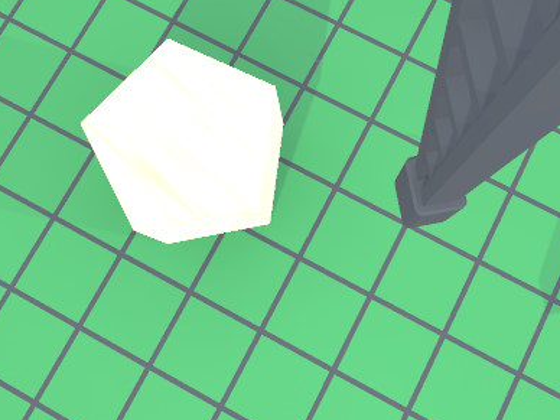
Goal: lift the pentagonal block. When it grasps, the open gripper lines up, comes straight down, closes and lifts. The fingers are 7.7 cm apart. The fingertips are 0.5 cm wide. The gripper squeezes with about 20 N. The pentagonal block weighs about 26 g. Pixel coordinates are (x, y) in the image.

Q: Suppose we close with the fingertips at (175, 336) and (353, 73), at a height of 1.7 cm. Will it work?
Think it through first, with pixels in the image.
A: Way in: clear.
The fingers overlap it by 1.7 cm from their tips.
They only catch its edge, so the first finger pushes it aside.
Answer: No.
